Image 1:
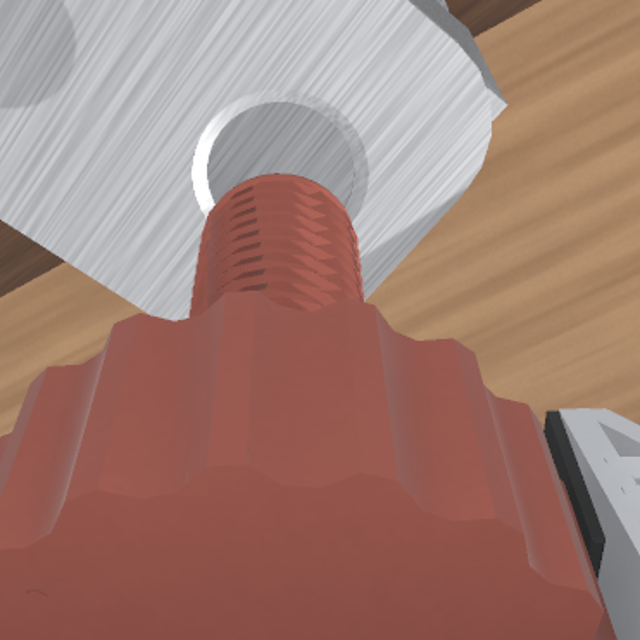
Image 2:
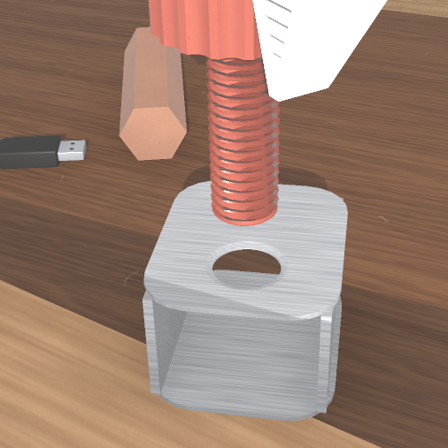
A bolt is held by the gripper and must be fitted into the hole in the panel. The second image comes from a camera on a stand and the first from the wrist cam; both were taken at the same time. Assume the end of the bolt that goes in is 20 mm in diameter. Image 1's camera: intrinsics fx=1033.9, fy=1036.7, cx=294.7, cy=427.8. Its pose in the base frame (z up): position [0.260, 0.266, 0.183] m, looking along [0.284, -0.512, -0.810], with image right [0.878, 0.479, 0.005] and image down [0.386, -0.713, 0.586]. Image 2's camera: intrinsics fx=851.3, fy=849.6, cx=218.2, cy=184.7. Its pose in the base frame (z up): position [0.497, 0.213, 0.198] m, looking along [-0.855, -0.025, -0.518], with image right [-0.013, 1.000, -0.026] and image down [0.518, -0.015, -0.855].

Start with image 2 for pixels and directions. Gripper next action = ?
It's lined up and straight, so push it straight in.

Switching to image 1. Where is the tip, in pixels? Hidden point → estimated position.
(279, 243)

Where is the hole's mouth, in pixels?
(280, 177)

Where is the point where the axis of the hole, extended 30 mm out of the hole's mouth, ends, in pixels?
(279, 275)

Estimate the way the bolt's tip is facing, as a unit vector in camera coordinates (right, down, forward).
[0.00, -0.59, 0.81]

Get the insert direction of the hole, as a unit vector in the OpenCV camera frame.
[-0.01, -0.59, 0.81]

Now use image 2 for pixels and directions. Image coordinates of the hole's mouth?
(246, 264)

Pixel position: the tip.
(244, 209)

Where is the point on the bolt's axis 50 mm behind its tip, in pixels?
(242, 49)

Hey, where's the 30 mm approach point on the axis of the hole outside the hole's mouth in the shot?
(245, 181)

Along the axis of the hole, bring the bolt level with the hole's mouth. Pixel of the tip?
(245, 265)

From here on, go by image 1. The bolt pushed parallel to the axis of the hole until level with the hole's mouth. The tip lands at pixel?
(280, 180)
